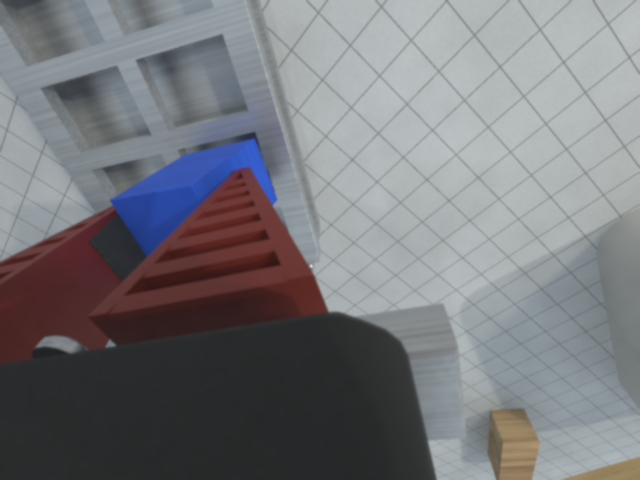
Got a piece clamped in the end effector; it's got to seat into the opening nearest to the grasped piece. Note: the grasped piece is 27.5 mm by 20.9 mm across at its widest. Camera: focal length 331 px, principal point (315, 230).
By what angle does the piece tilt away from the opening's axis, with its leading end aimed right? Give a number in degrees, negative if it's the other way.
13
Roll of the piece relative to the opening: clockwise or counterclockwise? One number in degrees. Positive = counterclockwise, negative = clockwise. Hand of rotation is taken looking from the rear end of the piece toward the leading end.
3
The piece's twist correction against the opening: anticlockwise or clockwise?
The twist correction is clockwise.
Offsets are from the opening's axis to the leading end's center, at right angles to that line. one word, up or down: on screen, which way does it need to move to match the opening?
down
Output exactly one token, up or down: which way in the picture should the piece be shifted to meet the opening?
down
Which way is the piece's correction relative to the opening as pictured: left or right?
Left
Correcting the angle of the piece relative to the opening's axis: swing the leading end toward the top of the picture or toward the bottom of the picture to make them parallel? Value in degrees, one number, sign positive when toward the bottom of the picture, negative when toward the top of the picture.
2
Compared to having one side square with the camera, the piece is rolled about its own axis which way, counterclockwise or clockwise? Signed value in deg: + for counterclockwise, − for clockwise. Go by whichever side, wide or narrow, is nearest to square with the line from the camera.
-24
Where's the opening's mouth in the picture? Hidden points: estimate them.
(227, 171)
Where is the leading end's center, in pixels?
(231, 176)
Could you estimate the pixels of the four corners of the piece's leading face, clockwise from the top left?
(185, 154), (254, 138), (277, 199), (211, 208)
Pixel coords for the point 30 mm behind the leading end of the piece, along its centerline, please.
(175, 224)
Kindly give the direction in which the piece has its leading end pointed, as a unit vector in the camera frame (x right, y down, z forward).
[0.29, -0.54, 0.79]
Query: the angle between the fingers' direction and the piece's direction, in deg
13 degrees
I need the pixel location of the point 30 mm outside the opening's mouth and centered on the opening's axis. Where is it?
(195, 212)
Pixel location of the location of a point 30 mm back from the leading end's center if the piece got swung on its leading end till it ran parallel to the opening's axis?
(198, 223)
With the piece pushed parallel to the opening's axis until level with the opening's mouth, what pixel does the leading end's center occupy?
(236, 169)
